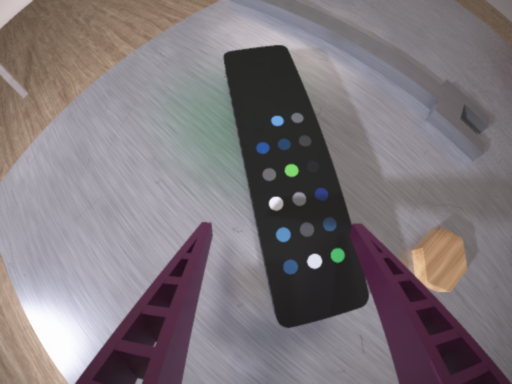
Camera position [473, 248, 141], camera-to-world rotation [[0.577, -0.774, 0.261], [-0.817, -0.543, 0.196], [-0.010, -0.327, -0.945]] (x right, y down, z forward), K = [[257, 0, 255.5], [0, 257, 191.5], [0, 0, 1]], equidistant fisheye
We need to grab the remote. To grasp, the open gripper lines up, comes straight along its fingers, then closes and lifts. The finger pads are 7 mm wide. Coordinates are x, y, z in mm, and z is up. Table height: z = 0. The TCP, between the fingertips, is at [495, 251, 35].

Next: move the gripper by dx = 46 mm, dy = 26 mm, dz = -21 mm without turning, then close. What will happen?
It's held firmly, and lifts cleanly.
